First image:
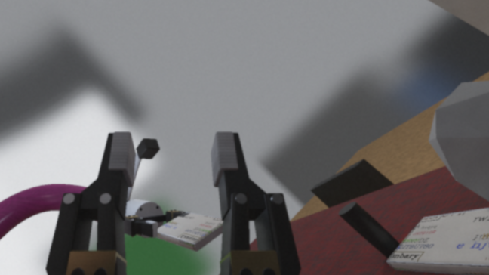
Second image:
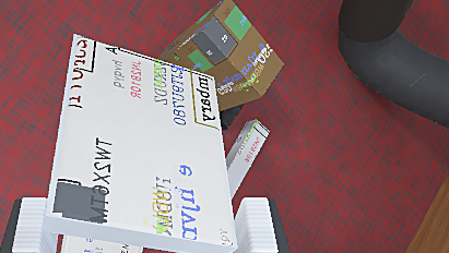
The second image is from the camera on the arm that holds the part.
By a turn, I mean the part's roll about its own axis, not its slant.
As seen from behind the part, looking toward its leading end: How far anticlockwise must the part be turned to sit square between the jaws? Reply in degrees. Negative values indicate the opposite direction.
18.7

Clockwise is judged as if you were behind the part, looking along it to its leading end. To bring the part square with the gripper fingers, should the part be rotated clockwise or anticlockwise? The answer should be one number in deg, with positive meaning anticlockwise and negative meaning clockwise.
18.7

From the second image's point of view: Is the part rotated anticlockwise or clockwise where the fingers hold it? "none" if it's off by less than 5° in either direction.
Clockwise

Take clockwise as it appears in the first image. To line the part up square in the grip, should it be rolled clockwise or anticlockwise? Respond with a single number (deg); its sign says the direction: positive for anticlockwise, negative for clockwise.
-18.7
